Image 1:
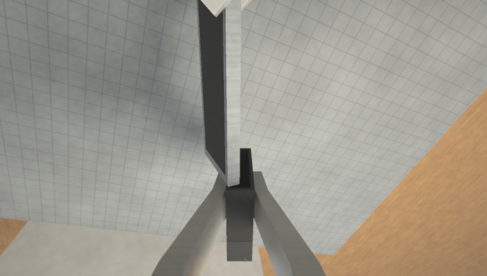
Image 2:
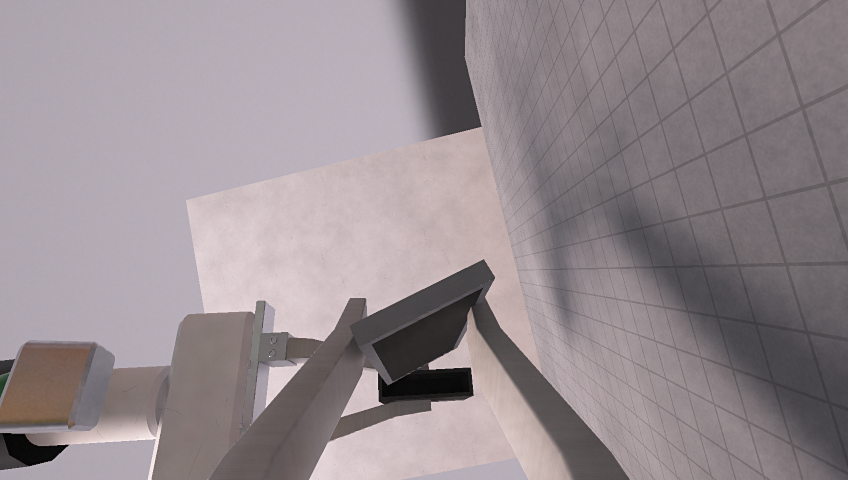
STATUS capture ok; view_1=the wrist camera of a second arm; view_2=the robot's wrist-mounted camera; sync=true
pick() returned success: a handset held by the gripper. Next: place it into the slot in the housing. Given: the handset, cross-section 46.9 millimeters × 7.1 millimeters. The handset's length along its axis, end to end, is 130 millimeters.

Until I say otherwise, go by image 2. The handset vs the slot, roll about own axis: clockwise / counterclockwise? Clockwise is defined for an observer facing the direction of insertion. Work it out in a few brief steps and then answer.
Across its tip, its midline runs from [385, 379] to [454, 342]
Matched to the slot, that would run from [381, 363] to [459, 358]
So it's rolled about 24° counterclockwise
Answer: Counterclockwise

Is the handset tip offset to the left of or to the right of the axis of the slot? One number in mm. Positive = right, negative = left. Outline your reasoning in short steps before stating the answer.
Tip at [420, 360], slot at [425, 383]
Gap along the axis ≈ 0.3 mm
Pushed straight in, it lands at [420, 360]
Its miss has a component of 5.0 px left
Scale that way ≈ 1.68 px/mm
Offset = 5.0 / 1.68 = 3.0 mm
Answer: -3.0

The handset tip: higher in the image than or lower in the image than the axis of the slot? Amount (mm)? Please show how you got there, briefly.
Tip at [420, 360], slot at [425, 383]
Gap along the axis ≈ 0.3 mm
Pushed straight in, it lands at [420, 360]
Its miss has a component of 23.0 px toward the top of the picture
Scale that way ≈ 1.76 px/mm
Offset = 23.0 / 1.76 = 13.1 mm
Answer: Higher, 13.1 mm

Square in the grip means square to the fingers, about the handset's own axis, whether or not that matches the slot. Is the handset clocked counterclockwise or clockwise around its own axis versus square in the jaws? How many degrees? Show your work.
Across its tip, its midline runs from [385, 379] to [454, 342]
Square in the fingers, that would run from [381, 361] to [459, 360]
So it's rolled about 27° counterclockwise
Answer: Counterclockwise, 27°
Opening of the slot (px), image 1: [240, 165]
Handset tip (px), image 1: [219, 166]
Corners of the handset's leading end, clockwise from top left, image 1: [204, 153], [214, 151], [239, 184], [227, 186]
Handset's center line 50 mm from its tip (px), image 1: [217, 88]
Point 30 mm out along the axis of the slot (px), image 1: [240, 122]
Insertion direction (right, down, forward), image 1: [-0.01, 0.93, 0.37]
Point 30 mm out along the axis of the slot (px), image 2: [426, 378]
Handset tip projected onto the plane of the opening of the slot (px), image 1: [219, 167]
